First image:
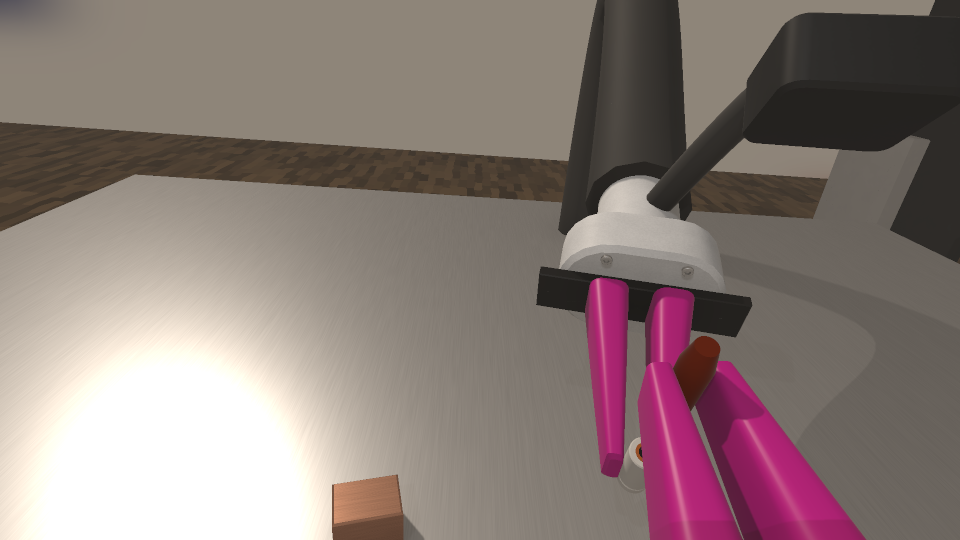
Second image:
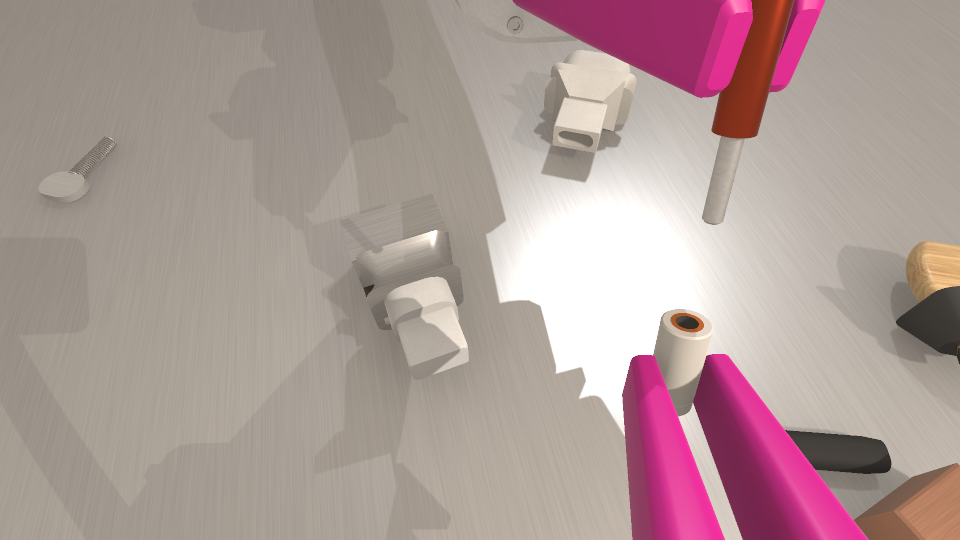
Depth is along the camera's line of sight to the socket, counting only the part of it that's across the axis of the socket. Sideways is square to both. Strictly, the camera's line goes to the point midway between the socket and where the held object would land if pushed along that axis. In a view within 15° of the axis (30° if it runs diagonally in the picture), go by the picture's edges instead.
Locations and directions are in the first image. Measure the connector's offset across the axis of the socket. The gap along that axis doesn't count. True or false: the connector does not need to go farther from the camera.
False

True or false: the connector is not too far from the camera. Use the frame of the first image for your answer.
True
